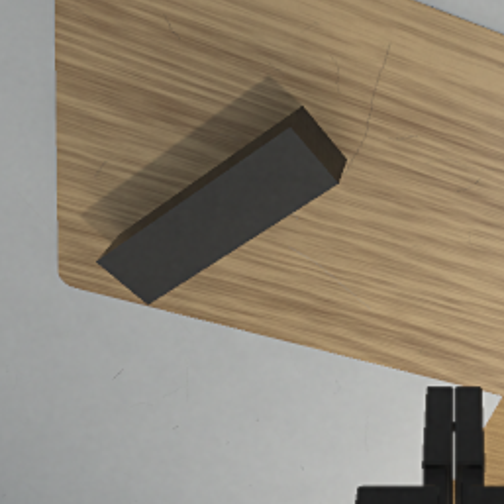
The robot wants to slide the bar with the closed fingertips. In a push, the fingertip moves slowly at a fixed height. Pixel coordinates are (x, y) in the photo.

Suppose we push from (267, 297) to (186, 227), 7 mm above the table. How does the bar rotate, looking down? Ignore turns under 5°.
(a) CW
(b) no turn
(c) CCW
a
